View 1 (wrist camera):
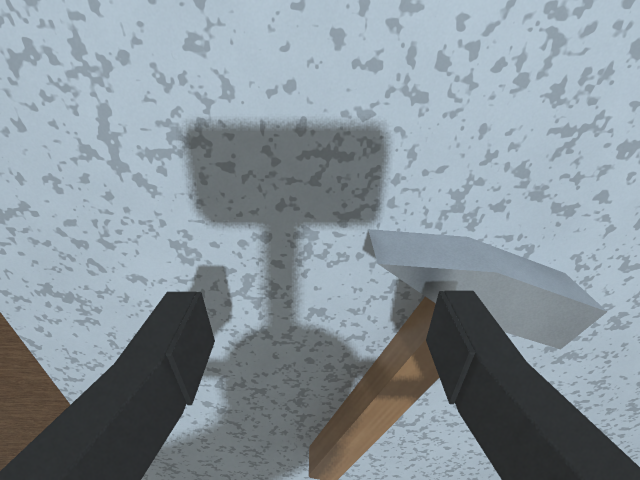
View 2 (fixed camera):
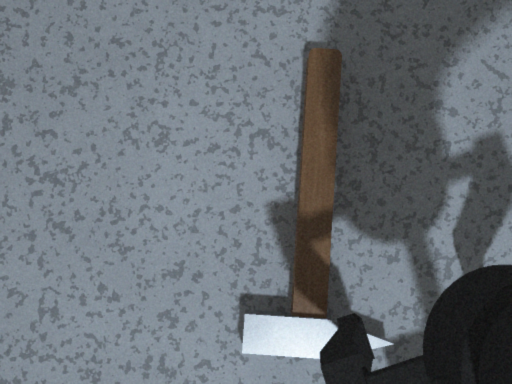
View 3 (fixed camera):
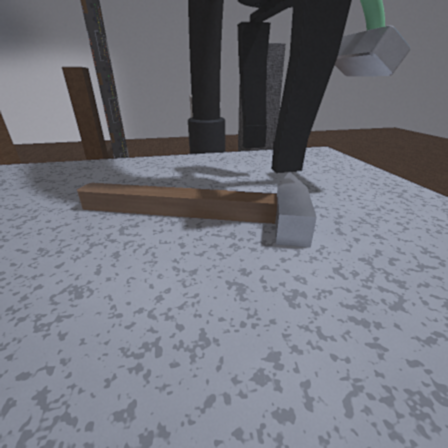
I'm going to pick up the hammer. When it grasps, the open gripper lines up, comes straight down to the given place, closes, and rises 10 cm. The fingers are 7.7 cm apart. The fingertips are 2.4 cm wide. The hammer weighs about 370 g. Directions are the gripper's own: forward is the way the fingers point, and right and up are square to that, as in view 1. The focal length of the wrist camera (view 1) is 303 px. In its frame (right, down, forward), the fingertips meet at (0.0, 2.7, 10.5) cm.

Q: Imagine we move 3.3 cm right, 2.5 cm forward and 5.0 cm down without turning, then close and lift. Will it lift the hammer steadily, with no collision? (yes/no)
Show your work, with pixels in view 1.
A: Open fingertips: (309, 350) and (461, 349)
Their height above the table: 0.8 cm
Way in: clear.
The fingers overlap it by 1.0 cm from their tips.
Width at the pads: 4.1 cm
Once gripped, the pads press on it head-on.
Weight: about 370 g
Center of mass: (476, 303), 3.8 cm horizontally from the middle of where it's gripped
The pads can hold that.
Answer: yes

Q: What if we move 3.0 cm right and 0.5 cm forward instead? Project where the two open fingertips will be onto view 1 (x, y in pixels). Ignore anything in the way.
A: (296, 306) and (509, 305)

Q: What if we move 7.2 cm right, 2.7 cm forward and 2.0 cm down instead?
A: (394, 303) and (563, 302)

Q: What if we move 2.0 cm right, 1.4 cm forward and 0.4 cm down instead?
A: (273, 296) and (469, 296)

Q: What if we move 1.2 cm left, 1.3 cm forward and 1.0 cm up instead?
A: (181, 271) and (392, 270)
